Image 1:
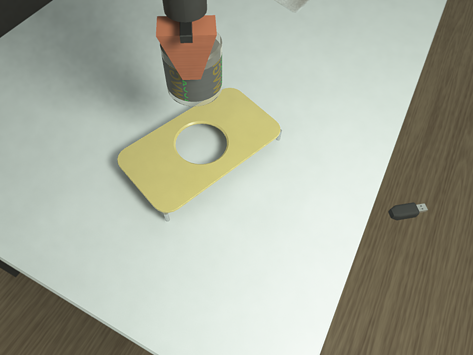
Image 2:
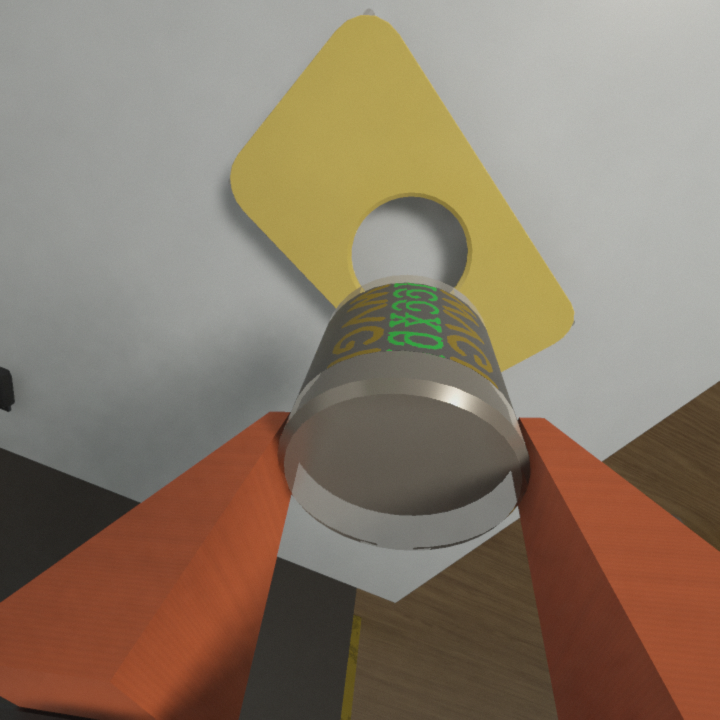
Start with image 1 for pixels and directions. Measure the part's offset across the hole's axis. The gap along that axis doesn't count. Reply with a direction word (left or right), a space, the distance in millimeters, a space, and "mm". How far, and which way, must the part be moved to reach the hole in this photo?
right 2.0 mm

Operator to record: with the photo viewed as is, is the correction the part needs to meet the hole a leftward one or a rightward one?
Rightward

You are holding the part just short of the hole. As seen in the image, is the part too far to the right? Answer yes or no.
No
